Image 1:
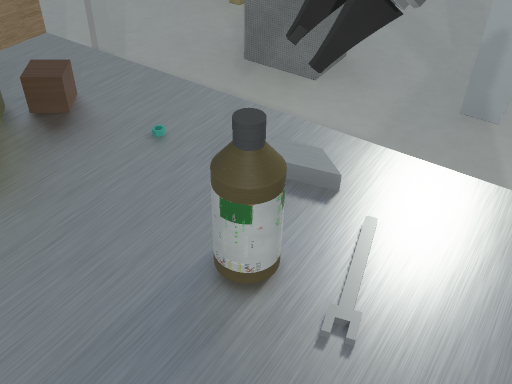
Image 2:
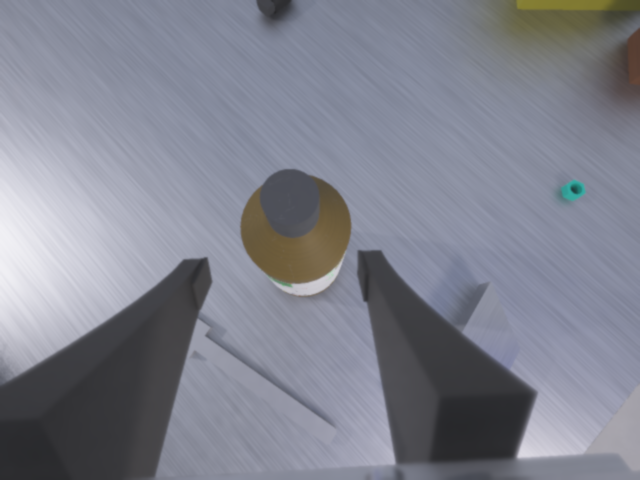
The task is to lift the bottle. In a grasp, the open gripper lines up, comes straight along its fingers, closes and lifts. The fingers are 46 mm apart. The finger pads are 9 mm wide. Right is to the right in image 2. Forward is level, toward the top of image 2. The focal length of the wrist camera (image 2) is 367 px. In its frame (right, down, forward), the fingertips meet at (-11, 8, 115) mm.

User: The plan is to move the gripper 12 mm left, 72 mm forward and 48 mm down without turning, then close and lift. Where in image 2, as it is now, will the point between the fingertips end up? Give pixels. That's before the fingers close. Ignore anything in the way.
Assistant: (271, 135)

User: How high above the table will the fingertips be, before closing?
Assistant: 165 mm

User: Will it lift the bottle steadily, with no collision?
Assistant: No

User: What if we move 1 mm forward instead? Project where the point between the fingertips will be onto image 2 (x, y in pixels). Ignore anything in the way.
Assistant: (284, 261)

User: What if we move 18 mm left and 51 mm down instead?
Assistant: (253, 284)

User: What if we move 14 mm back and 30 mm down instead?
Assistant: (290, 315)

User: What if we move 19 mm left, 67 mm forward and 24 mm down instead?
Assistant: (247, 117)
